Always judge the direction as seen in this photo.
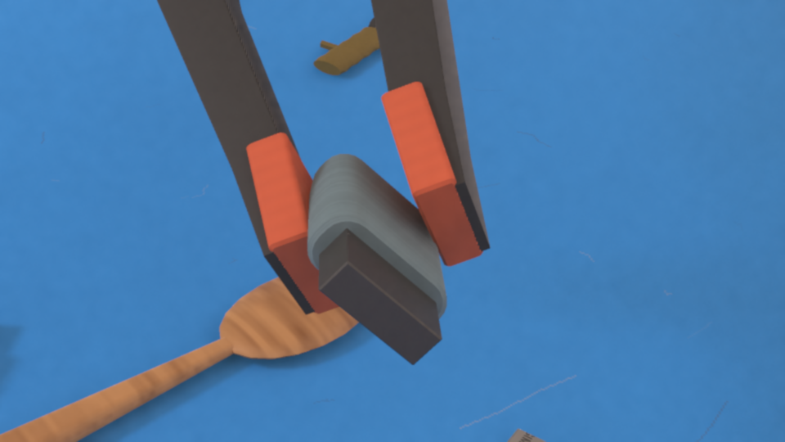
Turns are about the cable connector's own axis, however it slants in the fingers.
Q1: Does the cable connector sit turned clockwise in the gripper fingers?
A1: No
